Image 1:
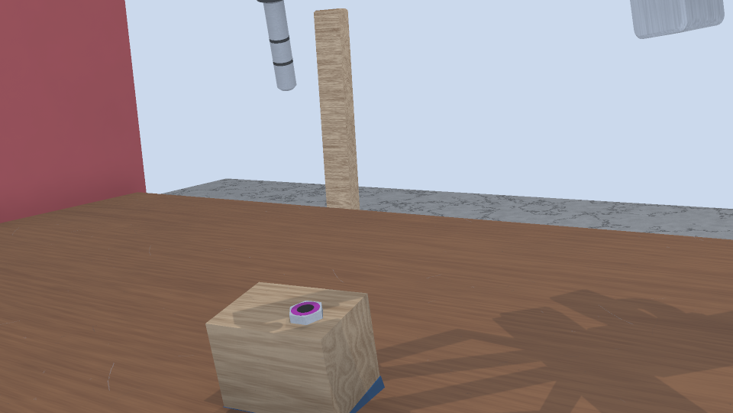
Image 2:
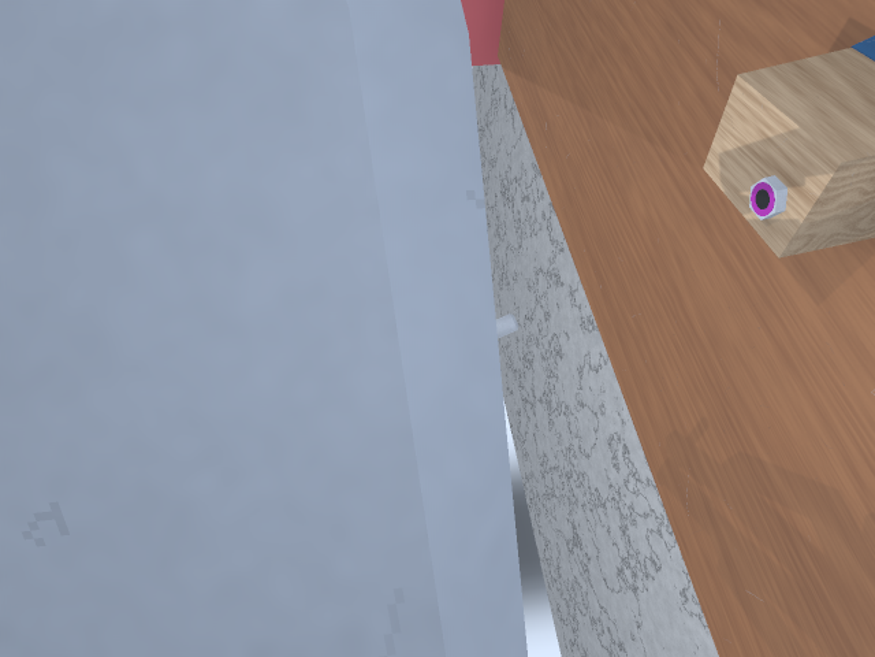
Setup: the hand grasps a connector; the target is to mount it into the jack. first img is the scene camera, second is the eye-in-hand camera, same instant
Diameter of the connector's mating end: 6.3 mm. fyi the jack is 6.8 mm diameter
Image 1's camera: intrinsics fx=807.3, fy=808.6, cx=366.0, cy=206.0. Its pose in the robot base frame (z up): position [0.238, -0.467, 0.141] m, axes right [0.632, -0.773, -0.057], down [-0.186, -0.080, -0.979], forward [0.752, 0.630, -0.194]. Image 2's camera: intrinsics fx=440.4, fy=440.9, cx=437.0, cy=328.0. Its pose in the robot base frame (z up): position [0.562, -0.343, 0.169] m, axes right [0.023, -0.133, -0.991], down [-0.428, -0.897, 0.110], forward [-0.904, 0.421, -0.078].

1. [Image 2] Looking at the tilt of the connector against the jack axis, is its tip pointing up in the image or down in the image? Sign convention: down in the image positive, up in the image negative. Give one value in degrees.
-12
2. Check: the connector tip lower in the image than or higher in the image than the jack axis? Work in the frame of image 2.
lower
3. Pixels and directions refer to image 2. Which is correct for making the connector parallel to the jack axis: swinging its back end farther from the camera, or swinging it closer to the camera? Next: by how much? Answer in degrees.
3° closer
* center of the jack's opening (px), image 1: (305,308)
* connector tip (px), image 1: (287,88)
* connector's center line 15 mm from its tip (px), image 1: (280,44)
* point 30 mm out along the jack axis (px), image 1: (292,236)
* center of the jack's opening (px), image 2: (762,199)
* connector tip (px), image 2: (516,320)
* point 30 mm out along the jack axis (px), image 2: (673,219)
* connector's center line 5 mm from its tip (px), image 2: (502,326)
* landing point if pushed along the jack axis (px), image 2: (775,265)
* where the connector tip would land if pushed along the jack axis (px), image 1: (328,331)
